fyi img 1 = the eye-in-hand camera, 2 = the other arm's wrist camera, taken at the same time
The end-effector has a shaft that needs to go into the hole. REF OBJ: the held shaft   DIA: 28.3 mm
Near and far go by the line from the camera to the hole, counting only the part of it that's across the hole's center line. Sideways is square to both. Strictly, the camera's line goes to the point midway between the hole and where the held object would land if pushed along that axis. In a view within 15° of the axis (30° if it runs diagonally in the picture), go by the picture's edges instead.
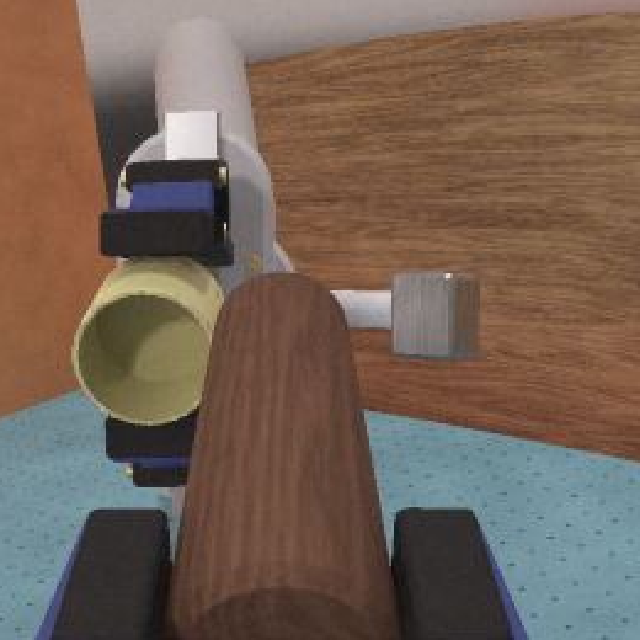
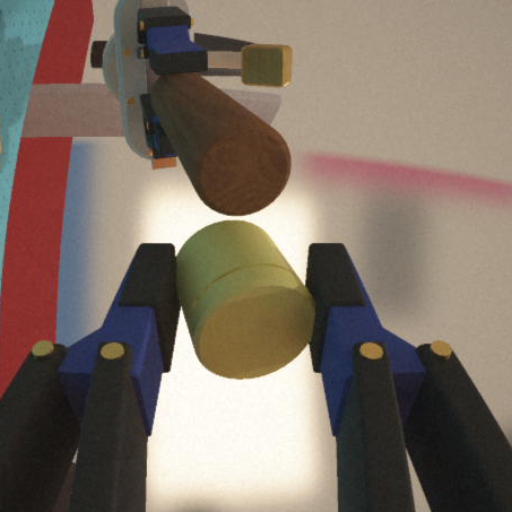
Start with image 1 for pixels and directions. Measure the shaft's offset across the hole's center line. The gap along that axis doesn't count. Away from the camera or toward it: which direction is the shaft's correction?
Away from the camera.

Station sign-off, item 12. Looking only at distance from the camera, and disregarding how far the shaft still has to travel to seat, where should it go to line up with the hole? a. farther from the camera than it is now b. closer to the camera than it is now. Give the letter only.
a

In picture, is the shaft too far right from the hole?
Yes

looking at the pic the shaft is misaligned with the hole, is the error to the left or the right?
to the right

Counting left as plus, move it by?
27.7 mm
